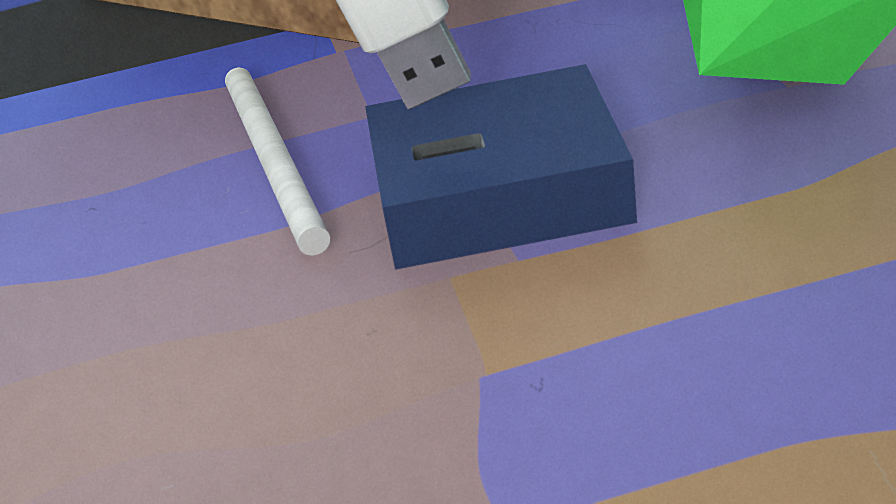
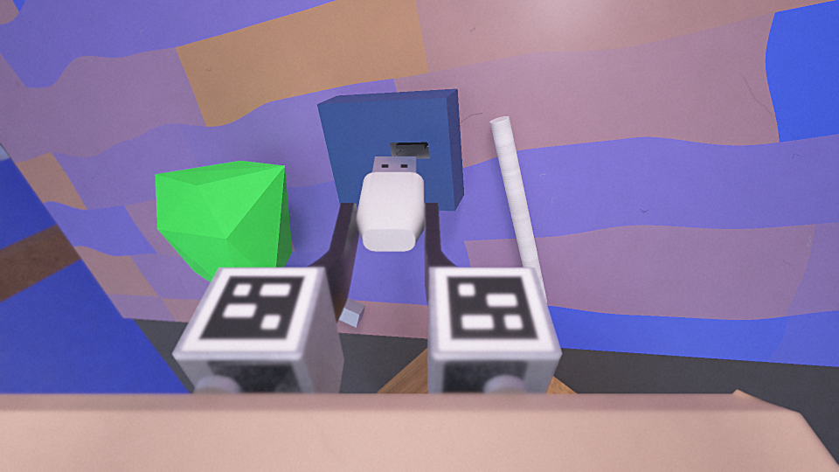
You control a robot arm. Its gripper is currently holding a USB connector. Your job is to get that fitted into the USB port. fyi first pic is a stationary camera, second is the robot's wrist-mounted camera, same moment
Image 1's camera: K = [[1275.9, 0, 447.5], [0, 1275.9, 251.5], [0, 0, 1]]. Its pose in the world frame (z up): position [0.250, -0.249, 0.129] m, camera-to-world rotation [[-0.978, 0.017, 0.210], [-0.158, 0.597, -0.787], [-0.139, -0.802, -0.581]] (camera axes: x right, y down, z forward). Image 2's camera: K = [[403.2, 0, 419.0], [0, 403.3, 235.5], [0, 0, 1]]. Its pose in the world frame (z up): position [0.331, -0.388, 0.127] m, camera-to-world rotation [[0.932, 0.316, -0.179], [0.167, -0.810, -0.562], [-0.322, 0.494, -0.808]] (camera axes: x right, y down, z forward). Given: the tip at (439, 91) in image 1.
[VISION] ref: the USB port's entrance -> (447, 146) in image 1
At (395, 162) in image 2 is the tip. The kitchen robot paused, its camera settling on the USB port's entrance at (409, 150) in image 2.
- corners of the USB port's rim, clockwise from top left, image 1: (410, 146), (480, 132), (485, 147), (414, 161)
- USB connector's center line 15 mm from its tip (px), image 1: (399, 15)
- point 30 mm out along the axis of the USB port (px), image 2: (368, 189)
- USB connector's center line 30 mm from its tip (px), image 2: (390, 228)
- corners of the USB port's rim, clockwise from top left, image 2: (389, 142), (428, 142), (429, 158), (392, 158)
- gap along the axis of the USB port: 11.0 mm
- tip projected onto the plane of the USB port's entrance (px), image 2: (408, 150)
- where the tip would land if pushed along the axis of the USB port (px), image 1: (448, 146)
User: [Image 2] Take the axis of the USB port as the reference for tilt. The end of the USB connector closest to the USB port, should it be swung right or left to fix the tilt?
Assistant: It should be swung right.
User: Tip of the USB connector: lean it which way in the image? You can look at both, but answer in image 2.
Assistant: Right
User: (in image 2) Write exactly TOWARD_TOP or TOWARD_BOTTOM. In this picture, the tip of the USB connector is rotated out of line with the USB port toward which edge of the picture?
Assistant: TOWARD_TOP
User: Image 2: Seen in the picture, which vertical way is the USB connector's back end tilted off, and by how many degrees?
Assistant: Down, 9°
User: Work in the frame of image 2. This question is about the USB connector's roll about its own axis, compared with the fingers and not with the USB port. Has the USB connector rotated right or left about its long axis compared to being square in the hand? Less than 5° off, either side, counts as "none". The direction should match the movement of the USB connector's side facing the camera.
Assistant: none
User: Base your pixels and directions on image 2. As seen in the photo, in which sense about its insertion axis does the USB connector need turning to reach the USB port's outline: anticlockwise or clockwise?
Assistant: anticlockwise
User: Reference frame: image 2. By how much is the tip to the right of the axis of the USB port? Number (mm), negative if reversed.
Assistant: -0.2
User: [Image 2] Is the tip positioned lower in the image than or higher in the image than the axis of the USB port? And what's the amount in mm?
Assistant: 0.0 mm
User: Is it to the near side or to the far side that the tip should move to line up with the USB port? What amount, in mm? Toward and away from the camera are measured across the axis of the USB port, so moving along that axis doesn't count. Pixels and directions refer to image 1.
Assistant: 0.0 mm
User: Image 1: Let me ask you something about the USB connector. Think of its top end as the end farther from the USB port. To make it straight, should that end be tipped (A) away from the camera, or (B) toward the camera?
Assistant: B
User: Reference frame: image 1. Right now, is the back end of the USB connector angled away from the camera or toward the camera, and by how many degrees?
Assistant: Away from the camera, 11 degrees
